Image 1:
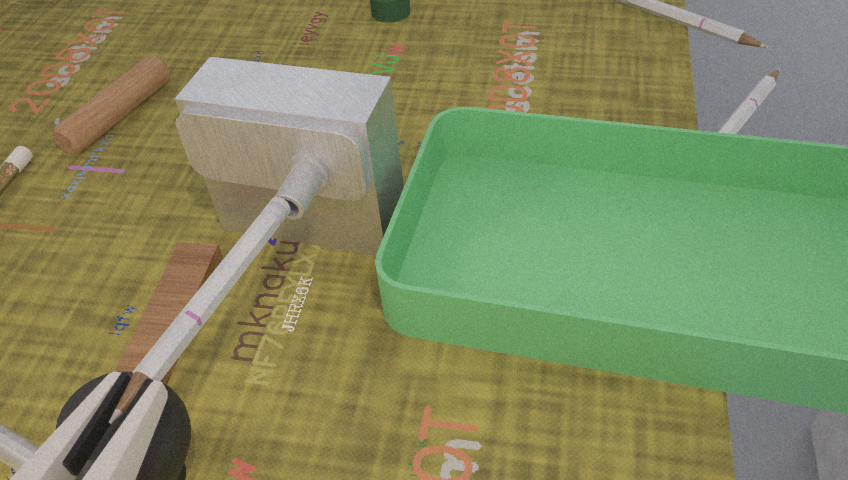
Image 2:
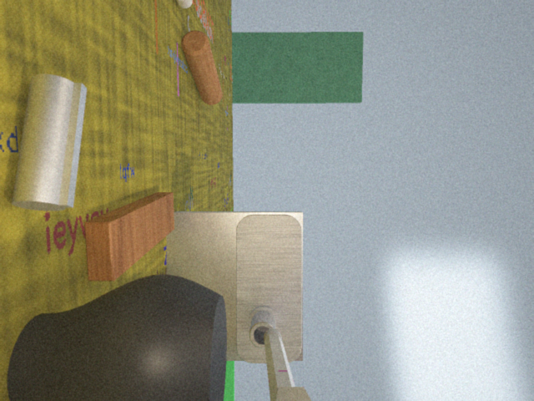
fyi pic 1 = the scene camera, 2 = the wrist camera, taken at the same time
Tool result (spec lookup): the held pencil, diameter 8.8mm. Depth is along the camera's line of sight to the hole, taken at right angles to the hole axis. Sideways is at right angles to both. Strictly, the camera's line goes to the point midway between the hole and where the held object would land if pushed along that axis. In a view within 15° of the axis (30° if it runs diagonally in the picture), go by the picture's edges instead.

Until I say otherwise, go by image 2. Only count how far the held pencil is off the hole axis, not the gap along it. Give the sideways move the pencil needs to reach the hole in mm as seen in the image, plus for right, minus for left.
-5.0 mm
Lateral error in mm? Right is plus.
5.0 mm
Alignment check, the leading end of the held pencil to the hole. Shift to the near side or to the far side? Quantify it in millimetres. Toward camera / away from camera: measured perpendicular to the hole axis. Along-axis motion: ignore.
0.3 mm to the far side
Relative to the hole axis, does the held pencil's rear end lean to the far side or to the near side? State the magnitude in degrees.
5 degrees to the near side
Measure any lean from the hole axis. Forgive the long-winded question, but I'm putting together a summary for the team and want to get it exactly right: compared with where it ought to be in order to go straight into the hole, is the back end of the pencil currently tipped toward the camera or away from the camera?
Toward
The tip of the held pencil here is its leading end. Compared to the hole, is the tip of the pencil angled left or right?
Left.
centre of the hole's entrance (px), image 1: (288, 207)
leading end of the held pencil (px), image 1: (282, 204)
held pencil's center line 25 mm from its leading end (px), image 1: (249, 245)
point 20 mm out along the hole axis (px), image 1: (267, 242)
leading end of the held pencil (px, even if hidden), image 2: (272, 337)
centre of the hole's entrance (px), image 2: (262, 335)
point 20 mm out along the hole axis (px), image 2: (261, 349)
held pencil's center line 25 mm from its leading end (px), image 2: (275, 351)
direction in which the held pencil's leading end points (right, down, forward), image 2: [-0.04, 0.09, 0.99]
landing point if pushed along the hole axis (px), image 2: (272, 335)
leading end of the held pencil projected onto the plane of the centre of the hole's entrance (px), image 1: (285, 198)
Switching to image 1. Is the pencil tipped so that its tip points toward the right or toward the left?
Its tip points toward the right.
